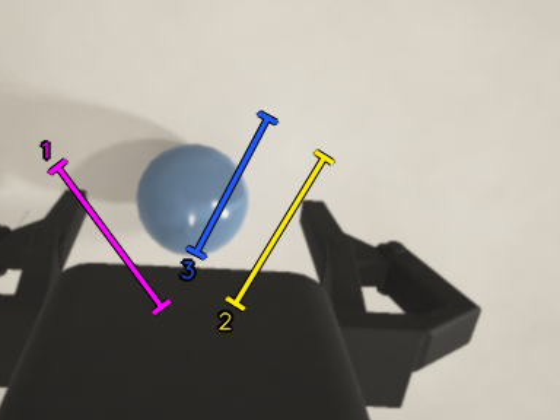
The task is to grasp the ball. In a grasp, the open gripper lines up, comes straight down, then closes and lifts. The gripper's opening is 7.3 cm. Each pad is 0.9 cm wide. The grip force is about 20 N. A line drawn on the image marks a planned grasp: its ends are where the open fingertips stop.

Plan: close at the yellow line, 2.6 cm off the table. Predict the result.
The fingers miss it, and close on air.
